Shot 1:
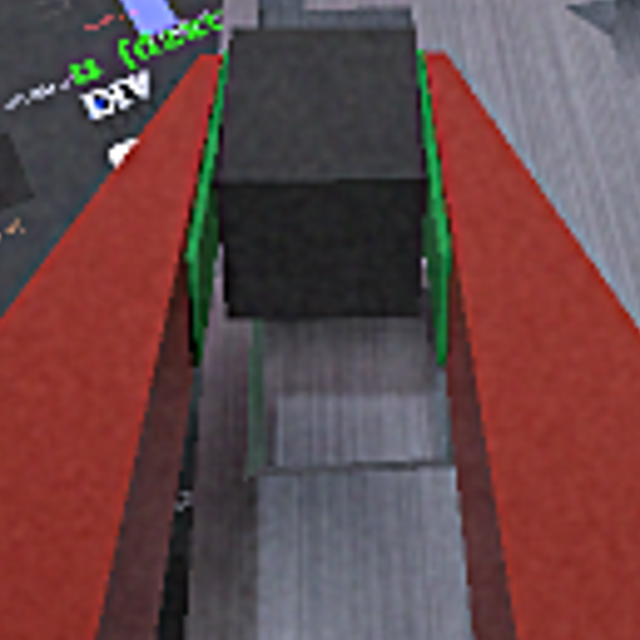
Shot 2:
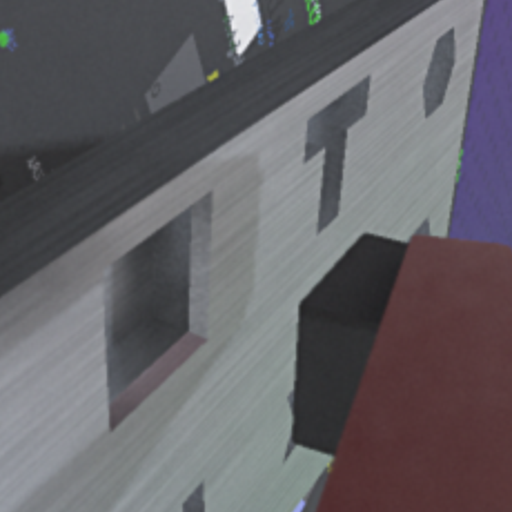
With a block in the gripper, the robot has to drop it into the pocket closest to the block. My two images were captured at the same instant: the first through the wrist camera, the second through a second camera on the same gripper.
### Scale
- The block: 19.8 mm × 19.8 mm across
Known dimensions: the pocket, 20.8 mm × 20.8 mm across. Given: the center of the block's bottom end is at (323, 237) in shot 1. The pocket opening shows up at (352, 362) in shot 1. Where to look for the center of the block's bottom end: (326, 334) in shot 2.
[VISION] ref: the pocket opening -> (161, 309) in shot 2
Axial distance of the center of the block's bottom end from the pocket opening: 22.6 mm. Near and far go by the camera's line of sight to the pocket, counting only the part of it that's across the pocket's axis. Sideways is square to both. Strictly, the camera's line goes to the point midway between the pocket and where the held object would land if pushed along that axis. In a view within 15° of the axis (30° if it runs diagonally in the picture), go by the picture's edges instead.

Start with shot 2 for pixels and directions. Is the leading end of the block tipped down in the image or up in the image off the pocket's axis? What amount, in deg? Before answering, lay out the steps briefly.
Leading end at (326, 334)
10 mm back along its center line: (404, 356)
If it were straight, that would be at (402, 360)
The difference has a component of 4.4 px up in the image
At about 8.31 px/mm, that's 4.4 / 8.31 = 0.5 mm
Its rear end leans asin(0.5 / 10) = 3° that way, so its leading end points down in the image
So: down, 3°
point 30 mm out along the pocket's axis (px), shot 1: (364, 209)
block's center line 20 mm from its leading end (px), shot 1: (322, 111)
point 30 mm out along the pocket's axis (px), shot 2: (373, 387)
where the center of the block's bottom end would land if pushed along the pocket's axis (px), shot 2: (168, 277)
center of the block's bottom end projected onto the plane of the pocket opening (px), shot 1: (318, 349)
